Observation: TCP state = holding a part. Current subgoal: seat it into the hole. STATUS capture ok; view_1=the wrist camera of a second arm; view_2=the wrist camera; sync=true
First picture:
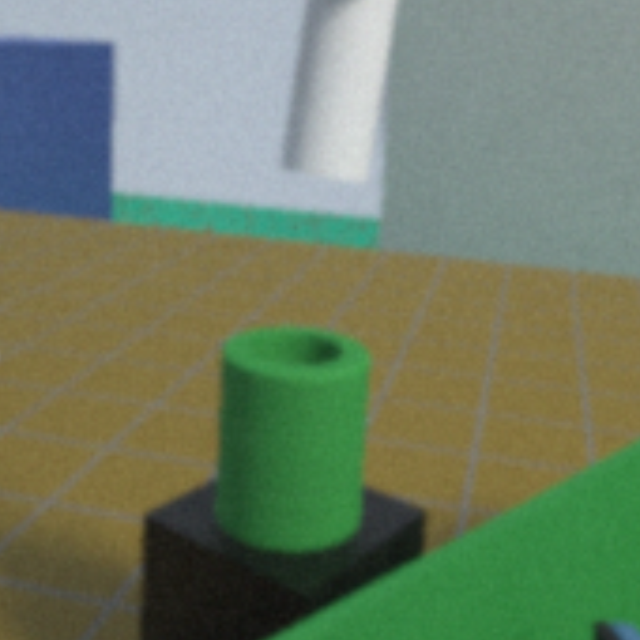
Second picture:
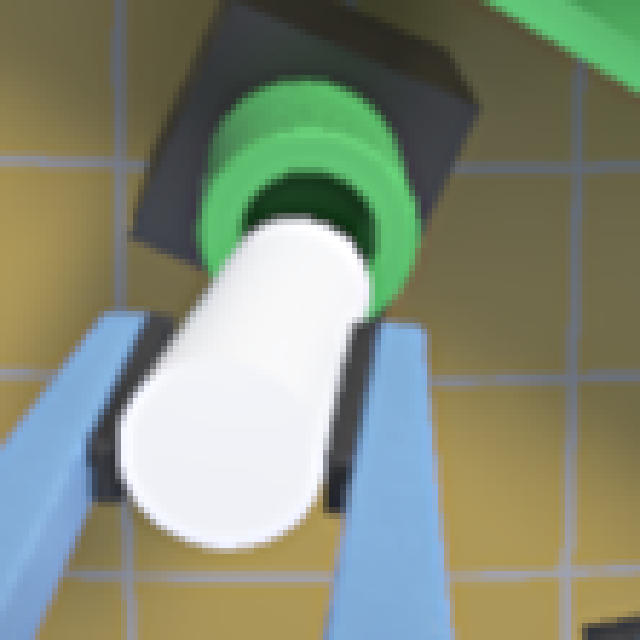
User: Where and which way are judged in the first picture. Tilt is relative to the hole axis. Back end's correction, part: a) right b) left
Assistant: b
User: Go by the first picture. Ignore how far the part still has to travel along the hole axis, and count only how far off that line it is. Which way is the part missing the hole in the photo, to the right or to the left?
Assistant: It's missing it to the right.
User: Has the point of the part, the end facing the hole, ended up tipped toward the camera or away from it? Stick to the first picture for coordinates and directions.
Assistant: Toward the camera
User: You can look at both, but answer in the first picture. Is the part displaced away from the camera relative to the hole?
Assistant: Yes
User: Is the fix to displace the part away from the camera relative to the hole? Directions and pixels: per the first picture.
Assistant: No
